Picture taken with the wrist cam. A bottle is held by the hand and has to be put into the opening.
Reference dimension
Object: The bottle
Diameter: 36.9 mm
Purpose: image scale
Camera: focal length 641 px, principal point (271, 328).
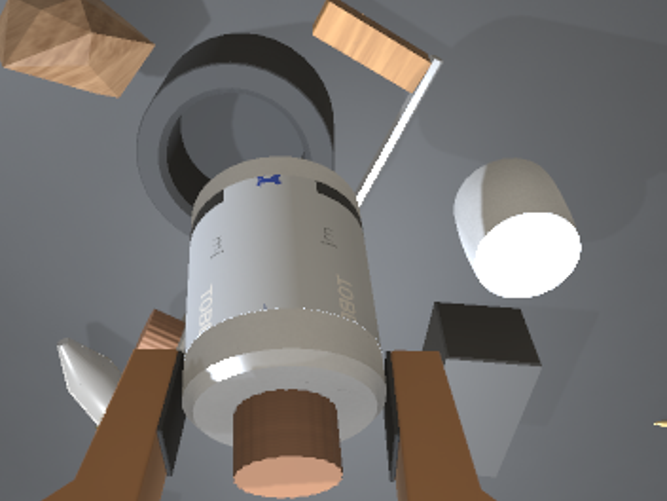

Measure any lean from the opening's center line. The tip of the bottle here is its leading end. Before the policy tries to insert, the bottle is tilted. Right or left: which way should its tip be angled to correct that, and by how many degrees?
Right, 9 degrees
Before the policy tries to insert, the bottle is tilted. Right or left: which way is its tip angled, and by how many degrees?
Left, 9 degrees
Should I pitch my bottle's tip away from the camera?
Yes.
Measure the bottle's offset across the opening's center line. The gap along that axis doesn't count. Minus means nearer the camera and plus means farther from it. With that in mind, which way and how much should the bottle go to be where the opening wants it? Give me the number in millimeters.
+10 mm
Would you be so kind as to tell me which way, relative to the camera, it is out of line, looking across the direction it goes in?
Toward the camera
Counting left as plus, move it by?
12 mm
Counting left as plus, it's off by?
-12 mm
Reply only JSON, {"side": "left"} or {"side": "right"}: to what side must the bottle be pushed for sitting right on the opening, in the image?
{"side": "left"}
